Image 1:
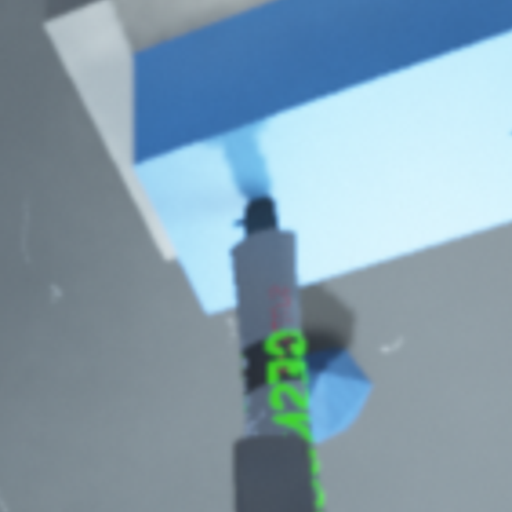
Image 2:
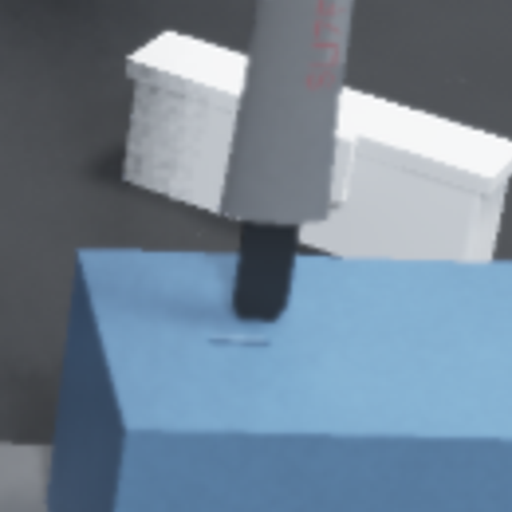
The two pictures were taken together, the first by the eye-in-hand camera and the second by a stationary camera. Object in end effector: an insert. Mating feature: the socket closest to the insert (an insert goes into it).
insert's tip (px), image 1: x=259, y=199
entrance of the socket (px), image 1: x=251, y=219
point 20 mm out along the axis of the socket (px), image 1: x=262, y=333
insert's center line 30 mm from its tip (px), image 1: x=272, y=365
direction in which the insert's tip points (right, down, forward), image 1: [0.06, -0.71, 0.71]
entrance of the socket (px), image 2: x=238, y=340
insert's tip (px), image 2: x=257, y=320
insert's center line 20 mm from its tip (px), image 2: x=294, y=69
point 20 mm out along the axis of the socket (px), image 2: x=278, y=94
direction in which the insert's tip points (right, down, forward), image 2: [-0.09, 0.90, 0.43]
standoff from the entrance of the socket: 0 mm
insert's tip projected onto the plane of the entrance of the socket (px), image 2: x=257, y=322
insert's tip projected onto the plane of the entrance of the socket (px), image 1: x=259, y=198
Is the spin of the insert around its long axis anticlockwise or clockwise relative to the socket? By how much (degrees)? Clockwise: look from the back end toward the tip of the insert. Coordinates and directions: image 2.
Unclear from this view: somewhere between 27° clockwise and 4° anticlockwise. I'd look again from closer, or from another side.
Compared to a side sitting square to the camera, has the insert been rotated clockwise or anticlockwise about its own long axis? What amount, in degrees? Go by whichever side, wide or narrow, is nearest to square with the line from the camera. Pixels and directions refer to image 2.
Hard to tell from this view: probably between 0° and 32° anticlockwise. A closer look or another angle would help.
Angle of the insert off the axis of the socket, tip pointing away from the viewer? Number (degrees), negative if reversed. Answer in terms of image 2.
-4
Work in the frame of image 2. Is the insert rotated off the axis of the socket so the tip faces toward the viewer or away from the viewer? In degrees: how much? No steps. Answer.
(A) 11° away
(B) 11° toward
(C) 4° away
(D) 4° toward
D
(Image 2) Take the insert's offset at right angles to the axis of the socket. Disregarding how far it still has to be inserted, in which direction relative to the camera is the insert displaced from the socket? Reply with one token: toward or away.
away
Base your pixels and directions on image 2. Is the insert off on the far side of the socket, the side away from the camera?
Yes
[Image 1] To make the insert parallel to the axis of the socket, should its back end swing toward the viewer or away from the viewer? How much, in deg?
away, 4°
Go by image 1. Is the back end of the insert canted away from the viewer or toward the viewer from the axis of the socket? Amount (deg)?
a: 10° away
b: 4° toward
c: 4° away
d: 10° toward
b
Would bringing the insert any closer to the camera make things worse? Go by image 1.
Yes
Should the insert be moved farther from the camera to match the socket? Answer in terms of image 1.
Yes
